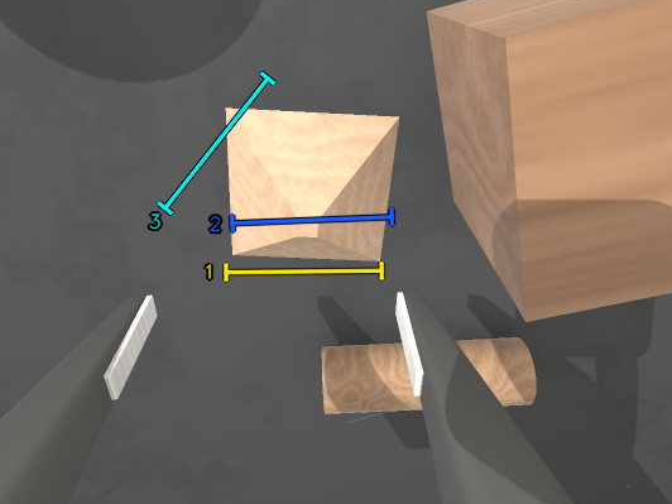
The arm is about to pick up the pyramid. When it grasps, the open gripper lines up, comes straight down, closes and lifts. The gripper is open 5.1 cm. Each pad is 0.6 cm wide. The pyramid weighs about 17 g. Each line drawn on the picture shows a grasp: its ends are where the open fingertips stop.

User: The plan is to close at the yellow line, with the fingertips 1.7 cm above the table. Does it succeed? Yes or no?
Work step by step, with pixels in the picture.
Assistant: Open fingertips: (226, 272) and (381, 270)
Way in: clear.
Between the pads: nothing. They close 0.7 cm to the side of it.
Answer: No
